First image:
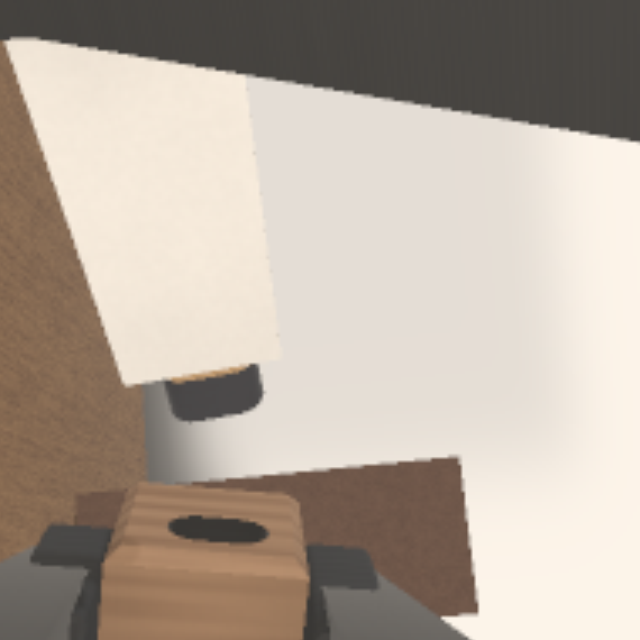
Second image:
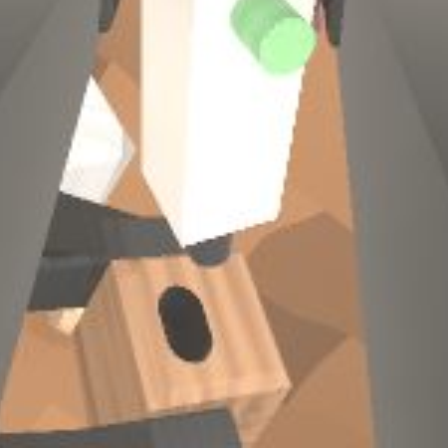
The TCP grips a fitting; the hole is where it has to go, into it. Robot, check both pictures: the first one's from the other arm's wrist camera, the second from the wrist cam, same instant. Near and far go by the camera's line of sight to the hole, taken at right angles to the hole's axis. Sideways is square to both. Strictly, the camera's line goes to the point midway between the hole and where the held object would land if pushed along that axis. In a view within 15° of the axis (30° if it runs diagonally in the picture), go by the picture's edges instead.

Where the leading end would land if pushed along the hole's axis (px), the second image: (159, 316)

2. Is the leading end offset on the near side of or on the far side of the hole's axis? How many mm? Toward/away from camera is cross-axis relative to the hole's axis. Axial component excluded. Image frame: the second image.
Near side, 2 mm
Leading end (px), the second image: (203, 242)
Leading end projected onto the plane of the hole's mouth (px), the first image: (205, 541)
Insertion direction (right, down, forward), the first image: [-0.11, 0.97, 0.22]
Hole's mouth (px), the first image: (218, 529)

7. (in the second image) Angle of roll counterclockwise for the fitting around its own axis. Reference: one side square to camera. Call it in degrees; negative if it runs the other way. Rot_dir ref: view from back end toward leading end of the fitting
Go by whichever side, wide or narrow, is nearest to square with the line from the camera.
26
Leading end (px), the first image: (218, 404)
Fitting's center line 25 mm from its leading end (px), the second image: (219, 51)
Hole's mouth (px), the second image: (185, 323)
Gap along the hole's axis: 13 mm
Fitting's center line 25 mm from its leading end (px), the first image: (156, 134)
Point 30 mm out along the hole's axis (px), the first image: (247, 217)
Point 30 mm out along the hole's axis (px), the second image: (290, 148)

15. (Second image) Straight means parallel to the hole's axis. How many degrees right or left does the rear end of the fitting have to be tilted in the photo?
22° right.

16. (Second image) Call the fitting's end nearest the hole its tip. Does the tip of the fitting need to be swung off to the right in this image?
No.

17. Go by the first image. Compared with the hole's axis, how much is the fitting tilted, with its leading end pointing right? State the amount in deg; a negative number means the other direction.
16

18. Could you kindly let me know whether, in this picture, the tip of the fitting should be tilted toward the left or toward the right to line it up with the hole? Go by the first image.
The tip should be tilted toward the left.
